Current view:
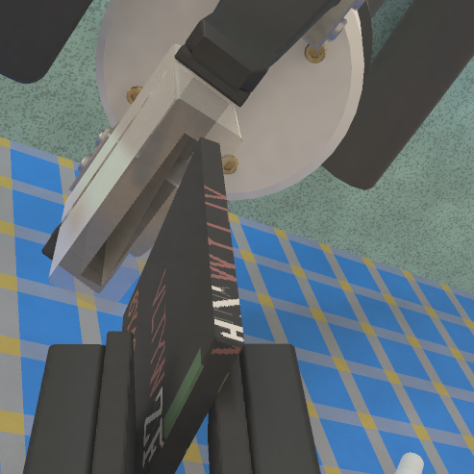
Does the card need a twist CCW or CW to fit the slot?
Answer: It needs a 13.3° twist CW.

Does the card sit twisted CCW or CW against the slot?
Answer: It sits twisted 13.3° CCW.

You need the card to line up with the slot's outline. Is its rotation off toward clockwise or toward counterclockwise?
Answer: It's off toward counterclockwise.

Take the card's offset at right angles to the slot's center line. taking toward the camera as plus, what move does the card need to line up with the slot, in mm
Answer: -6.7 mm

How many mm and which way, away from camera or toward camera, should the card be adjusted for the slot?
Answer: 6.7 mm away from the camera.

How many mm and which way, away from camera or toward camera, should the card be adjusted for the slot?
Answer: 6.7 mm away from the camera.

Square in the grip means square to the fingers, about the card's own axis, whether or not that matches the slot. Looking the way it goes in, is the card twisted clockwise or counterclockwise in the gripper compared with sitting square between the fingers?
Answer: It's twisted clockwise in the gripper.

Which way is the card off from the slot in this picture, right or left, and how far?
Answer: Right, 3.3 mm

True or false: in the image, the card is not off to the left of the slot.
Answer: True

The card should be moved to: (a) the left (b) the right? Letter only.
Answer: a
